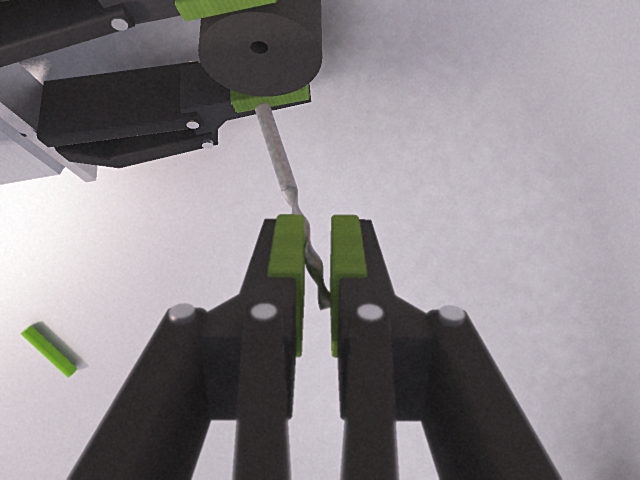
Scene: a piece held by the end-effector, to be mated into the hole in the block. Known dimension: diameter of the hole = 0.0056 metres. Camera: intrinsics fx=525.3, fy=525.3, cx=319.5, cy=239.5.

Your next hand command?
Swing the piece's tail end 17 degrees to the left, pivoting on its leading end. Shift the piece 1 mm to the left and 1 mm further from the camera. Then guide it straight in.

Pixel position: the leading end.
[262, 107]

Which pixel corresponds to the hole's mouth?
[259, 47]

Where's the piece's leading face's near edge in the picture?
[262, 103]

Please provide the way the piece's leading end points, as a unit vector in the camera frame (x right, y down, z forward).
[-0.30, -0.89, 0.33]

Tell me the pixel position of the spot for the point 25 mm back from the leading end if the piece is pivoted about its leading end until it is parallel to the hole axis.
[260, 181]

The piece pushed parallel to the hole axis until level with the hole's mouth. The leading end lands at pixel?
[263, 46]
